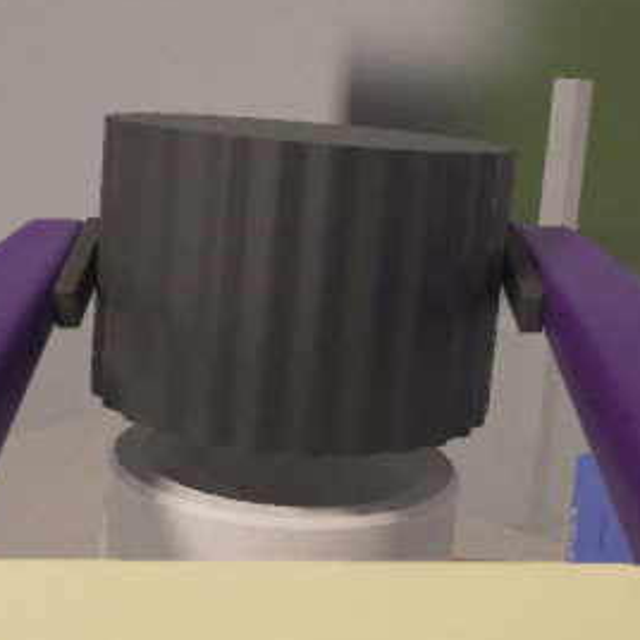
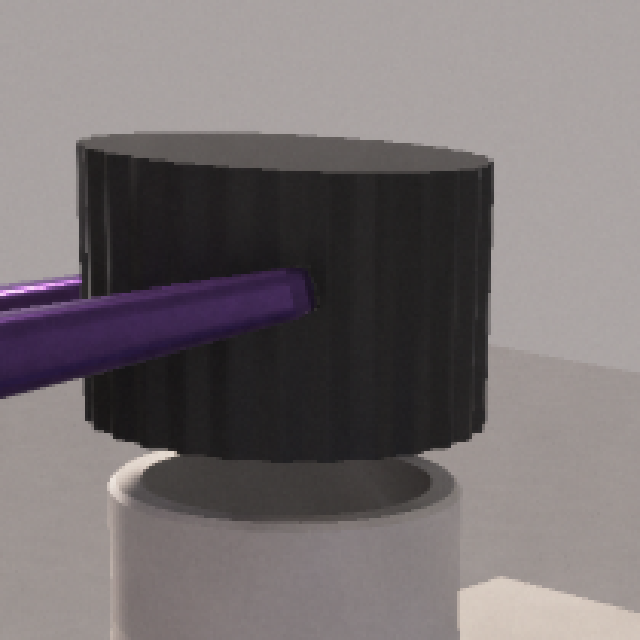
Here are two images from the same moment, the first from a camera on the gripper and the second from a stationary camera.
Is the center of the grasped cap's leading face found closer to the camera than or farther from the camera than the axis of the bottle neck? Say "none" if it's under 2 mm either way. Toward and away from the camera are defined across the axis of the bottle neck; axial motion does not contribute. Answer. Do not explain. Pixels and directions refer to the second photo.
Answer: none
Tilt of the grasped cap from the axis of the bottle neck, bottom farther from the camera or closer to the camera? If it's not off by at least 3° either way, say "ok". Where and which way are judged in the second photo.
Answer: ok
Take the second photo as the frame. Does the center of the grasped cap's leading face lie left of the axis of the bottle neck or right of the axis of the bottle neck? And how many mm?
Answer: Right, 0.1 mm
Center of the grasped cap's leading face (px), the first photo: [290, 390]
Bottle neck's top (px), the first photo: [285, 452]
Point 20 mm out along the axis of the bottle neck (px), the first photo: [298, 286]
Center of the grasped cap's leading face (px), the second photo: [289, 415]
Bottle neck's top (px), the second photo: [288, 477]
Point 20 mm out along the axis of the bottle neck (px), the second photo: [288, 310]
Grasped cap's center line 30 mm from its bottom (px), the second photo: [289, 154]
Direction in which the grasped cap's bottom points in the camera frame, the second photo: [-0.06, 0.95, 0.31]
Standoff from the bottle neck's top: 7.6 mm
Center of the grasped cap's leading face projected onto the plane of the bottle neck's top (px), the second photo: [289, 477]
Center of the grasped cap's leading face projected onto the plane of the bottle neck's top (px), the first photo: [285, 452]
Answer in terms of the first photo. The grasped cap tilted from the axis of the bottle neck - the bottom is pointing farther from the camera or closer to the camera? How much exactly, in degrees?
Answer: 0°
